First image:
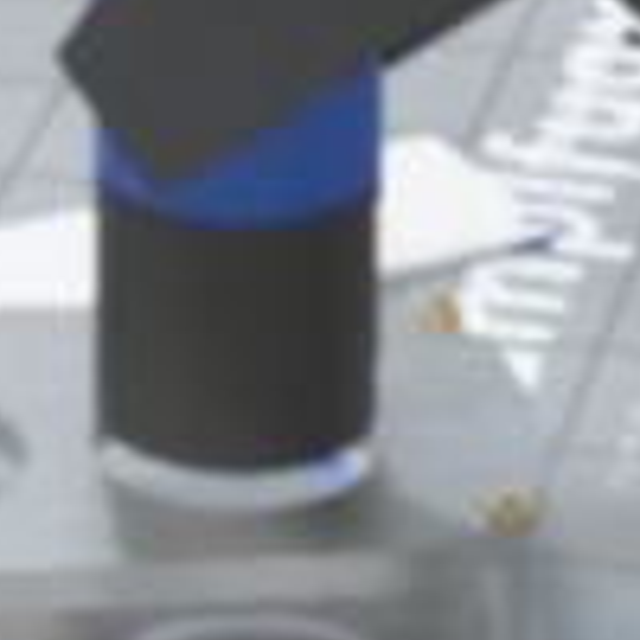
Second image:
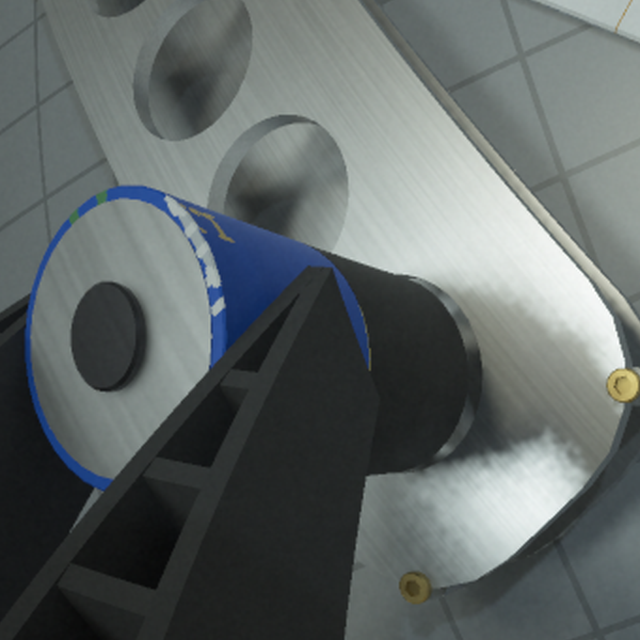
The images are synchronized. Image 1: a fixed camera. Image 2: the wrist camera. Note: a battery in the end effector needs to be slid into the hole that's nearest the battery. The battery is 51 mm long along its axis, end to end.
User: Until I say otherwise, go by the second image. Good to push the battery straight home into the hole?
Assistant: Yes. It's lined up and straight, so slide it straight in.
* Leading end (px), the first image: (235, 411)
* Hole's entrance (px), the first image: (235, 439)
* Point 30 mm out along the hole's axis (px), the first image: (237, 144)
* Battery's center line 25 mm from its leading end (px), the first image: (237, 165)
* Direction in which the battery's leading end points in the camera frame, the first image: [-0.09, 0.83, 0.55]
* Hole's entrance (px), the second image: (392, 373)
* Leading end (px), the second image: (381, 373)
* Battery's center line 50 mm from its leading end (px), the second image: (112, 337)
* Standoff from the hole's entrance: 3.0 mm
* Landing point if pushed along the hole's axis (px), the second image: (391, 374)
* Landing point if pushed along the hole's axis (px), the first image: (235, 440)
